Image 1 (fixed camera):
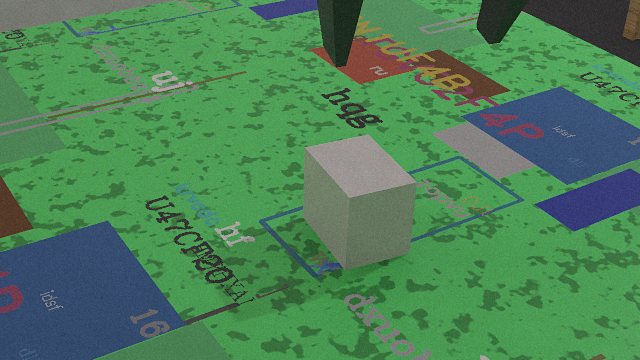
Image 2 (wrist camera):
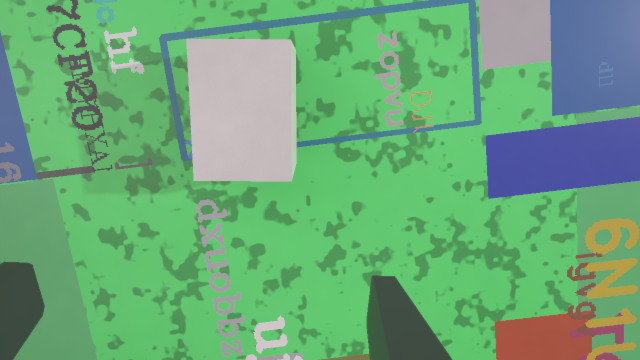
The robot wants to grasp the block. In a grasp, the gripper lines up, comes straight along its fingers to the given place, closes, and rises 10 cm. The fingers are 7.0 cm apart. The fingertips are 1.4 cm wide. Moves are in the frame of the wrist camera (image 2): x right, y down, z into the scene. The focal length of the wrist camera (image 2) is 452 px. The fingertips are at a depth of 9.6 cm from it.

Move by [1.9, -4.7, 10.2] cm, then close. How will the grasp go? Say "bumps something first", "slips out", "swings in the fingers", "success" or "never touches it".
bumps something first

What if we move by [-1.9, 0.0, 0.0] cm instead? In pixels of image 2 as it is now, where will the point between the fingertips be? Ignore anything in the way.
[115, 290]
